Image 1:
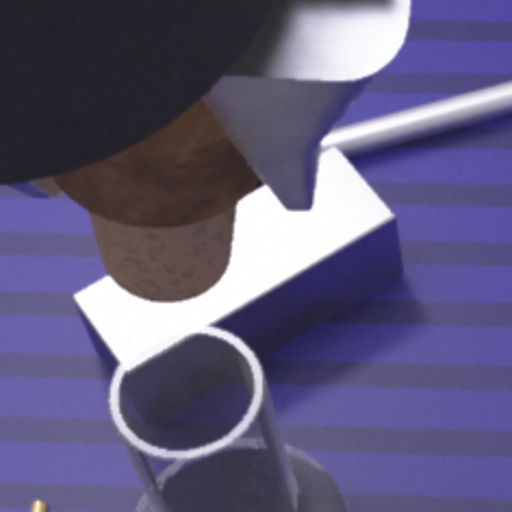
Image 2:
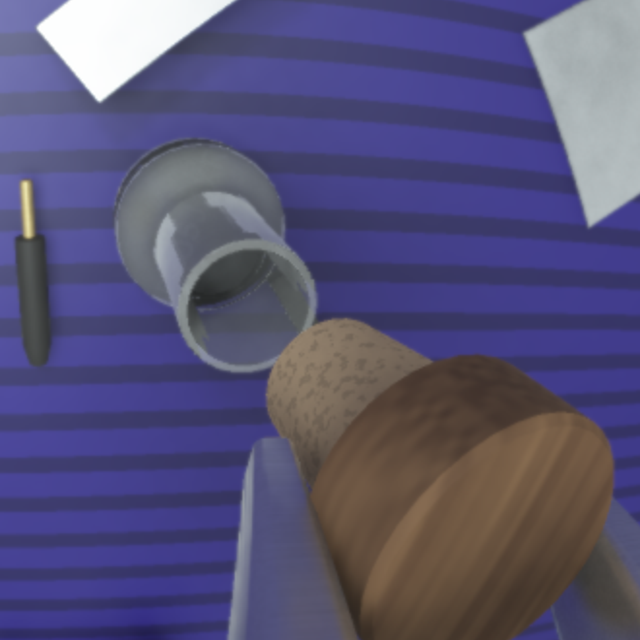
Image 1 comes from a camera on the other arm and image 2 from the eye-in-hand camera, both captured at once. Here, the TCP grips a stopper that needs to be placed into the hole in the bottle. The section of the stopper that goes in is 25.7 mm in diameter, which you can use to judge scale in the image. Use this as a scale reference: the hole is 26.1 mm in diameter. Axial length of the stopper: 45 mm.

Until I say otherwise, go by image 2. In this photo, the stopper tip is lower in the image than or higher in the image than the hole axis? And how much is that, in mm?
3 mm higher

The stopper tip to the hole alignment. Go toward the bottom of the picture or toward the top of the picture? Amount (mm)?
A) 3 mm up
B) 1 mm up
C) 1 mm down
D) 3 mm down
D

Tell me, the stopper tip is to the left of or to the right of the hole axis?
right

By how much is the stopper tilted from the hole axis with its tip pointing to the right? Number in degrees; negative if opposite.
-9
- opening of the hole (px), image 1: (186, 390)
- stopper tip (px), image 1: (167, 250)
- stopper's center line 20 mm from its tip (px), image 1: (161, 174)
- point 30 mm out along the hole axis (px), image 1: (153, 299)
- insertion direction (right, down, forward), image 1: [0.06, 0.45, 0.89]
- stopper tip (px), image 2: (329, 383)
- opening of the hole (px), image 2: (249, 309)
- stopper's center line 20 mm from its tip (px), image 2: (395, 448)
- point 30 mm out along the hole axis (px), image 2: (287, 374)
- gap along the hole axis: 40 mm
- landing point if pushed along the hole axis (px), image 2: (269, 294)
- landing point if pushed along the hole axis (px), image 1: (209, 376)
